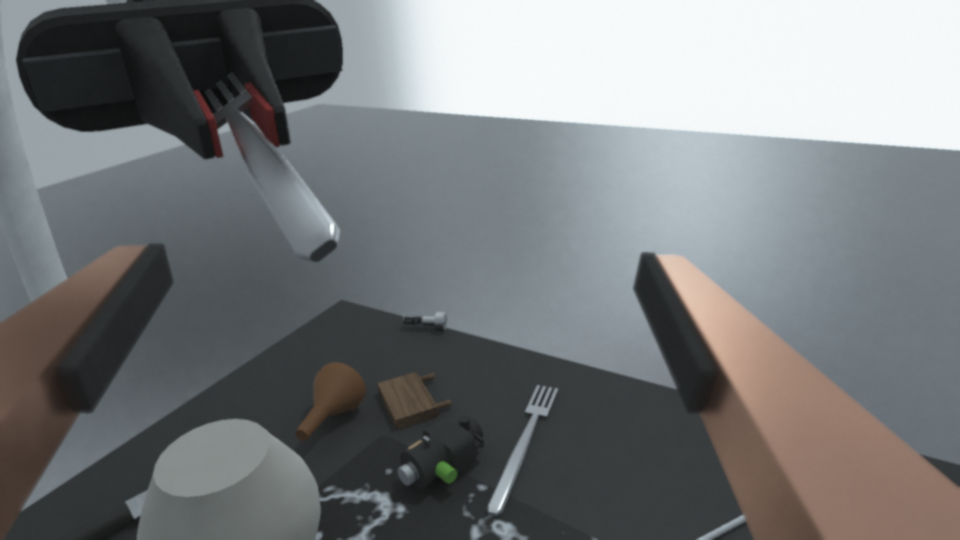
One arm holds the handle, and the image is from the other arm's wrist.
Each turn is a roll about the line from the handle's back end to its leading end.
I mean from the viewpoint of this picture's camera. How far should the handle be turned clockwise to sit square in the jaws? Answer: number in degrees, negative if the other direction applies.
27.7
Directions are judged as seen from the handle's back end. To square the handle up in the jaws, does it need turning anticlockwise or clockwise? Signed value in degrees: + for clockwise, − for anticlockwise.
-27.7
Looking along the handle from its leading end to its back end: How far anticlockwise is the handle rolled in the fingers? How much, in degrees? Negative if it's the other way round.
27.7
